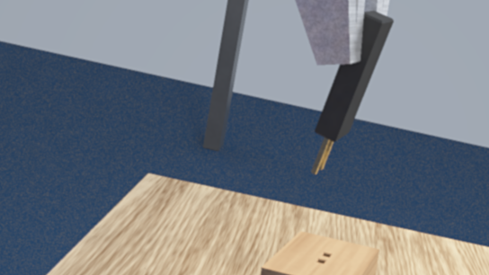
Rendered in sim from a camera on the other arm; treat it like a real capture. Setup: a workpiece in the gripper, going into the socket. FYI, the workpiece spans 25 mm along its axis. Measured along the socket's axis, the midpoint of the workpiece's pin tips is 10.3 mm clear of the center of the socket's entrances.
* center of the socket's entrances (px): (323, 257)
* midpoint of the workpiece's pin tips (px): (316, 170)
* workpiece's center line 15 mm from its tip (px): (351, 81)
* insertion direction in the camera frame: [-0.11, 0.96, 0.26]
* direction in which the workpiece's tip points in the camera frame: [-0.33, 0.86, 0.37]
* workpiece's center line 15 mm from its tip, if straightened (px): (327, 73)
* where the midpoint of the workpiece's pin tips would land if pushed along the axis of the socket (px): (310, 232)
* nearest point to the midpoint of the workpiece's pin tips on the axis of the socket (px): (331, 190)

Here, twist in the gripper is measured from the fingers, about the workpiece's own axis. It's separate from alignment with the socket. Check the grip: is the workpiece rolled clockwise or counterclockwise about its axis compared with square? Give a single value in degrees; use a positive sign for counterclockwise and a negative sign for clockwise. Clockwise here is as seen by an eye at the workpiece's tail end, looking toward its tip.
0

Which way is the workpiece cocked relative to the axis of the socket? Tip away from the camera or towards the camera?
away

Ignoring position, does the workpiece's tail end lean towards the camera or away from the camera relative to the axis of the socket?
towards

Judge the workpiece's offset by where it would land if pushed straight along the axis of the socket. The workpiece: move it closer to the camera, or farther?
Closer

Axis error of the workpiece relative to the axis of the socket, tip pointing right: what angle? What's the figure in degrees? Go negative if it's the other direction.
-14

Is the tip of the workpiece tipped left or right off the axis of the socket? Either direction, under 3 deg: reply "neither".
left
